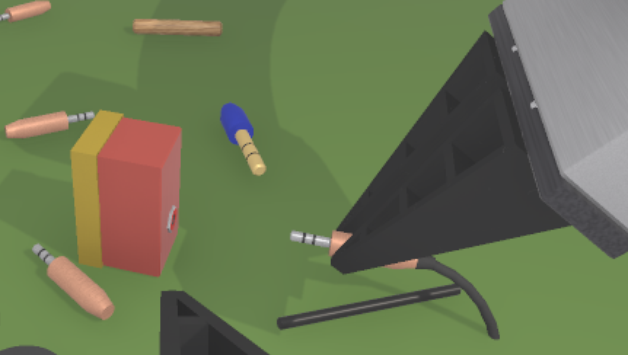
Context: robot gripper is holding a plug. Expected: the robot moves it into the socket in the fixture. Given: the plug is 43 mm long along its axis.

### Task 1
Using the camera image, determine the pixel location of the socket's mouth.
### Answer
[173, 219]
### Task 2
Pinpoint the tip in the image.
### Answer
[290, 235]
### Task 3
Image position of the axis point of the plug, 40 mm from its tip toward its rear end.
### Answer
[407, 258]
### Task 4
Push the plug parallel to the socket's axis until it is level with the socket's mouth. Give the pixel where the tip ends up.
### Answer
[173, 212]
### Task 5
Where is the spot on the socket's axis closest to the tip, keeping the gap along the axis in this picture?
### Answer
[289, 242]
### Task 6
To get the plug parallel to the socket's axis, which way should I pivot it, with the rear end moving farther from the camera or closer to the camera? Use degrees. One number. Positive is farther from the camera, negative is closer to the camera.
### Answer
0
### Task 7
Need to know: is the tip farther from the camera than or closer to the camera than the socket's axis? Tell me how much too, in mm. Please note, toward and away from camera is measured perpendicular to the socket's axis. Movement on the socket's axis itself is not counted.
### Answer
Unclear from this view: somewhere between 10.0 mm closer and 2.0 mm farther. I'd look again from closer, or from another side.
